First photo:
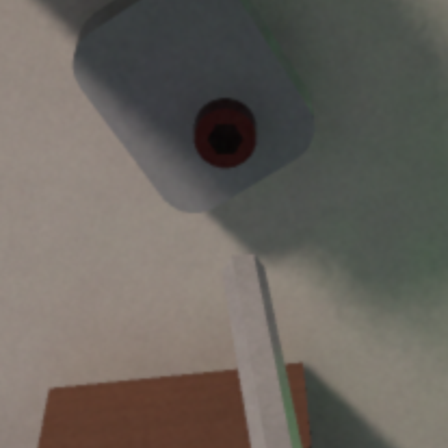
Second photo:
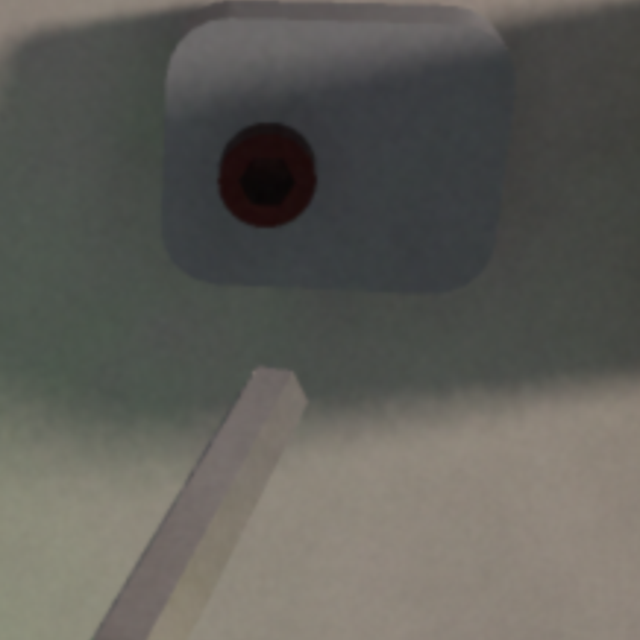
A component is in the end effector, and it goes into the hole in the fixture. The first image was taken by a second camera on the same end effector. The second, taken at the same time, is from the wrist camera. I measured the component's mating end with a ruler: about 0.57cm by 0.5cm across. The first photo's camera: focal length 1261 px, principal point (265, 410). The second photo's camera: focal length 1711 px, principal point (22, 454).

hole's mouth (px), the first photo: (225, 139)
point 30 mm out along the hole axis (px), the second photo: (264, 279)
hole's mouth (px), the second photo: (266, 181)
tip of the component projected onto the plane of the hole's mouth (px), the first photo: (238, 122)
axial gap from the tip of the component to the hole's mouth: 48 mm
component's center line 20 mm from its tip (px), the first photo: (262, 372)
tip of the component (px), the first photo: (243, 268)
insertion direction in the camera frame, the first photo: [-0.03, -0.58, 0.81]
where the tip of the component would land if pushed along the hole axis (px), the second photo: (276, 212)
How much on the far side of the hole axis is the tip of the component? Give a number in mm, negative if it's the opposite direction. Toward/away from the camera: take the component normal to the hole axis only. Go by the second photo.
3
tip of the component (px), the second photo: (274, 395)
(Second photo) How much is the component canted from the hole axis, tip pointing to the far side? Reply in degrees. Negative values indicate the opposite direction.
1
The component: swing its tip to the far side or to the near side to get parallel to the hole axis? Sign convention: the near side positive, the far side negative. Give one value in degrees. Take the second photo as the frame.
1
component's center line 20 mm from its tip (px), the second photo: (216, 500)
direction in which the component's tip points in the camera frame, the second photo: [0.33, -0.41, 0.85]
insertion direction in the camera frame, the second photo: [0.14, -0.44, 0.89]
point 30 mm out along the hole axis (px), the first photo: (226, 223)
